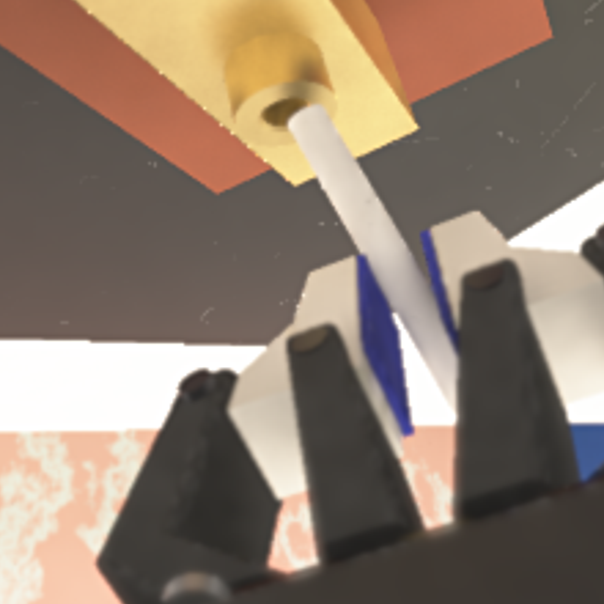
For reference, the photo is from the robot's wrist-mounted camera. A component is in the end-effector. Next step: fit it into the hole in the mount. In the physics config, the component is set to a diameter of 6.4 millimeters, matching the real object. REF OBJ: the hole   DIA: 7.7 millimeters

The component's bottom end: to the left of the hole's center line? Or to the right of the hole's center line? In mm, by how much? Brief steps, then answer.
Tip at (306, 117), hole at (286, 115)
Gap along the axis ≈ 2.5 mm
Pushed straight in, it lands at (302, 104)
Its miss has a component of 18.5 px to the right
Scale that way ≈ 6.16 px/mm
Offset = 18.5 / 6.16 = 3.0 mm
=> 3.0 mm right
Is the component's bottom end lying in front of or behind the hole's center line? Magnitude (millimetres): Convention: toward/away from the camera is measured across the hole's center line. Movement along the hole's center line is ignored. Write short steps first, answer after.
Tip at (306, 117), hole at (286, 115)
Gap along the axis ≈ 2.5 mm
Pushed straight in, it lands at (302, 104)
Its miss has a component of 6.2 px toward the viewer
Scale that way ≈ 3.6 px/mm
Offset = 6.2 / 3.6 = 1.7 mm
=> 1.7 mm in front
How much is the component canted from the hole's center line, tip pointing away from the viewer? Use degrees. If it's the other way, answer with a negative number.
-11
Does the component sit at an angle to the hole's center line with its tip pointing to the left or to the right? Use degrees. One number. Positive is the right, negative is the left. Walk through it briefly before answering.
Tip at (306, 117)
30 mm back along its center line: (401, 280)
If it were straight, that would be at (355, 288)
The difference has a component of 48.9 px to the right
At about 7.03 px/mm, that's 48.9 / 7.03 = 7.0 mm
Its tail end leans asin(7.0 / 30) = 13° that way, so its tip points to the left
=> -13
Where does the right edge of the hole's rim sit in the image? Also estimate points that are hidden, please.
(309, 109)
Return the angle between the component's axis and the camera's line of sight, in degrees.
67
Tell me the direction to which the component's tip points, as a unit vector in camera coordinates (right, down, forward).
[-0.47, -0.81, 0.34]
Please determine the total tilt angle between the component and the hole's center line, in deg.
17
